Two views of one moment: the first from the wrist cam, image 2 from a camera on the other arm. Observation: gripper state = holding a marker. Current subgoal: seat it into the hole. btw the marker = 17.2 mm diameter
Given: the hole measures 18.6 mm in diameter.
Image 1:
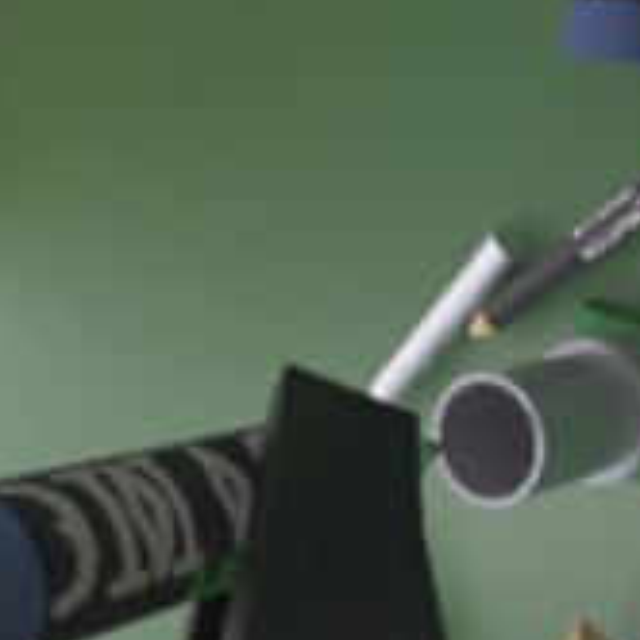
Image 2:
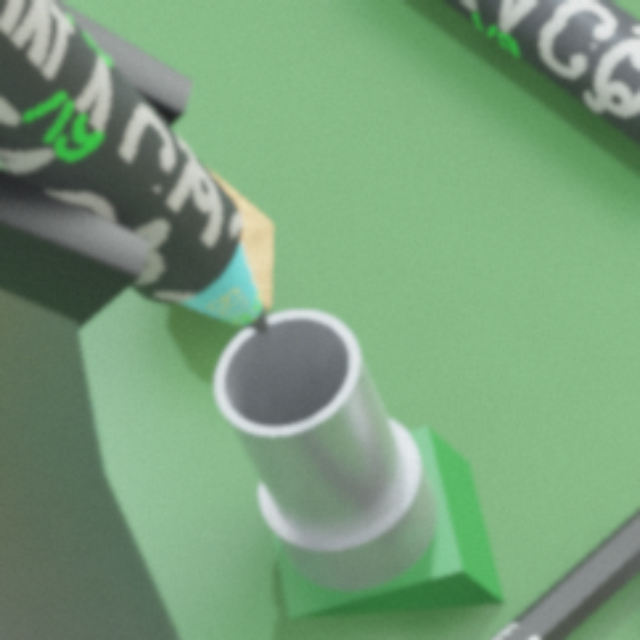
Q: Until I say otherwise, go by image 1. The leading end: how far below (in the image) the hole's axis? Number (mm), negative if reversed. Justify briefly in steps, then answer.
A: Leading end at x=437, y=447, hole at x=486, y=440
Gap along the axis ≈ 12.4 mm
Pushed straight in, it lands at x=486, y=434
Its miss has a component of 5.9 px toward the top of the picture
Scale that way ≈ 6.49 px/mm
Offset = 5.9 / 6.49 = 0.9 mm
=> -0.9

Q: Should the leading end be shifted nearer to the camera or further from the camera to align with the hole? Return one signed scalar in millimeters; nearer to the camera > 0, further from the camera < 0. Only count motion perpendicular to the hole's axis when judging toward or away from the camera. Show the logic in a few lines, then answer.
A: Image 1: leading end at x=437, y=447, hole at x=486, y=440
Image 2: leading end at x=264, y=327, hole at x=286, y=372
Let g be the gap along the axis, d the offset away from image 1's camera, and s the offset downward in image 1
s ≈ -0.9 mm
In image 1 it looks 7.2 mm out along the axis: 0.6 g + 0.8 d = 7.2
In image 2 it looks -0.1 mm across the axis (right is positive): 0.95 d - 0.32 s = -0.1
Solving: g = 12.5 mm, d = -0.4 mm
=> -0.4

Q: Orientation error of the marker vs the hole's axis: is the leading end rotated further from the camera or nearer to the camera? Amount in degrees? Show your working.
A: If it were straight, the marker would be seen about 39° from end-on
It's seen about 28° from end-on
Its tail end leans 39 - 28 = 11° nearer to the camera, so its leading end points further from the camera
=> Further, 11°
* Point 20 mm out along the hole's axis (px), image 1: x=404, y=463
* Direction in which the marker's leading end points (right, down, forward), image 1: [0.45, -0.15, 0.88]
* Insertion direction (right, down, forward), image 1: [0.61, -0.18, 0.77]
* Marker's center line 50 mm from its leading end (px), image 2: x=88, y=146
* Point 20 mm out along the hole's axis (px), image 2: x=246, y=291
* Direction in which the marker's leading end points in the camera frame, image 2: [0.52, 0.31, 0.79]
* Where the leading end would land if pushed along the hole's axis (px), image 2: x=288, y=377

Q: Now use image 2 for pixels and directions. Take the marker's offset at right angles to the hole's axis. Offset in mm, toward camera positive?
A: 1.0 mm

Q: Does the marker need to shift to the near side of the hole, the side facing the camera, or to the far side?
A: far
